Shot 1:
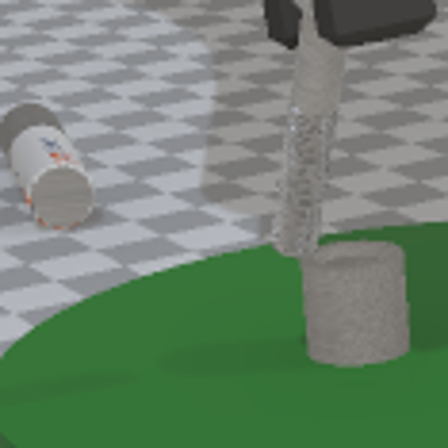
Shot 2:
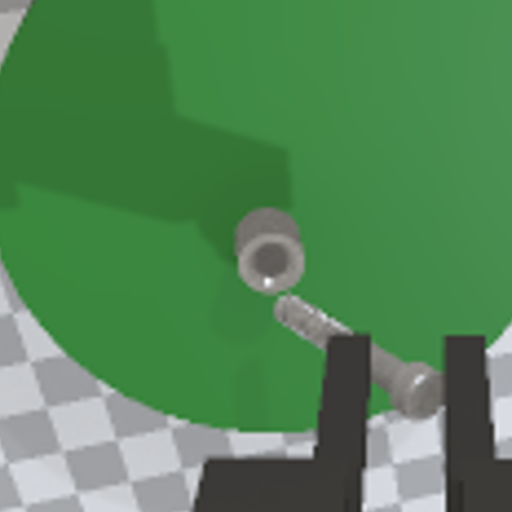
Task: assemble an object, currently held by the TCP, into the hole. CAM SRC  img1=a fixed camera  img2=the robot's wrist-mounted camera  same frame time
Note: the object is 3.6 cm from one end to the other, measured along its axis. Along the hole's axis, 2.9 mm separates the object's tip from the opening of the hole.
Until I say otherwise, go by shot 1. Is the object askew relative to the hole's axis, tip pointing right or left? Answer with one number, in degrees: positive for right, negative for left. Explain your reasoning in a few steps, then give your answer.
Tip at [293, 242]
20 mm back along its center line: [316, 91]
If it were straight, that would be at [277, 51]
The difference has a component of 35.2 px right
At about 10.11 px/mm, that's 35.2 / 10.11 = 3.5 mm
Its back end leans asin(3.5 / 20) = 10° that way, so its tip points left
=> -10
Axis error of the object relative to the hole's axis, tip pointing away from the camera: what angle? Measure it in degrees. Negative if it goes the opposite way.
26
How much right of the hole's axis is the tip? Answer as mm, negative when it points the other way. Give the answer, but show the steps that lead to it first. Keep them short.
Tip at [293, 242], hole at [351, 254]
Gap along the axis ≈ 2.9 mm
Pushed straight in, it lands at [296, 269]
Its miss has a component of 56.6 px left
Scale that way ≈ 9.76 px/mm
Offset = 56.6 / 9.76 = 5.8 mm
=> -5.8
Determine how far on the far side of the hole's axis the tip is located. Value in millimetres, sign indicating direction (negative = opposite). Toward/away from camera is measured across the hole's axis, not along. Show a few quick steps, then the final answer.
Shot 1: tip at [293, 242], hole at [351, 254]
Shot 2: tip at [286, 308], hole at [271, 263]
Let g be the gap along the axis, d the offset away from shot 1's camera, and s the offset to the right in shot 1
s ≈ -5.8 mm
In shot 1 it looks 1.7 mm out along the axis: 0.96 g + 0.28 d = 1.7
In shot 2 it looks 1.1 mm across the axis (right is positive): -0.91 d + 0.4 s = 1.1
Solving: g = 2.9 mm, d = -3.8 mm
=> -3.8
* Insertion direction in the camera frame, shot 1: [0.10, 0.97, 0.24]
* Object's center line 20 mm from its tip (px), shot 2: [360, 354]
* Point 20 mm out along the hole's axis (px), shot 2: [282, 323]
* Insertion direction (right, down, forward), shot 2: [-0.21, -0.45, 0.87]
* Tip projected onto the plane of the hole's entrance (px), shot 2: [285, 299]
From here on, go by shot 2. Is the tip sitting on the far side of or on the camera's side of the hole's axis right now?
Far side
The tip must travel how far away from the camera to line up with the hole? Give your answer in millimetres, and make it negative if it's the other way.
-6.8
